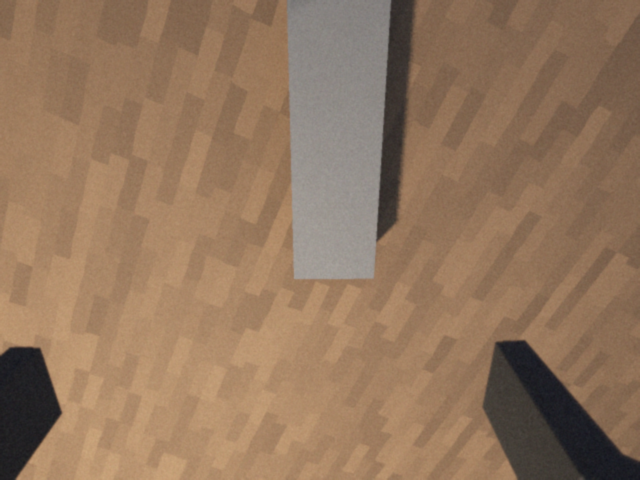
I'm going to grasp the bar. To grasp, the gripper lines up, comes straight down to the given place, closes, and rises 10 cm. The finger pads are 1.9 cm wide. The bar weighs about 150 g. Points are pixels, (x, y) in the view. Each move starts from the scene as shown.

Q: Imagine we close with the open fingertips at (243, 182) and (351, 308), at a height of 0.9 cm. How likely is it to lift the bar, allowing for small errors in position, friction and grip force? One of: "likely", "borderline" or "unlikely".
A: unlikely

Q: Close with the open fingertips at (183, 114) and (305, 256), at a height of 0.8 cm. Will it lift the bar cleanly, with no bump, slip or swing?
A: No.

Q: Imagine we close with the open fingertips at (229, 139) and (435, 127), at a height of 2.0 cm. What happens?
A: It's held firmly, and lifts cleanly.

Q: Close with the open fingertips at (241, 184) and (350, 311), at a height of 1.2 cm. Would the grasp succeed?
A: No.

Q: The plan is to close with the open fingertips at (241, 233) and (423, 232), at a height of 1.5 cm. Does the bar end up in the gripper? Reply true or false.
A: true

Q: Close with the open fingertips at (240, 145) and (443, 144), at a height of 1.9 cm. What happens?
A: It's held firmly, and lifts cleanly.

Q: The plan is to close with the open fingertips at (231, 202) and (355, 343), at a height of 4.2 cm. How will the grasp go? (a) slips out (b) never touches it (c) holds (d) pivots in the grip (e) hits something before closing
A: b
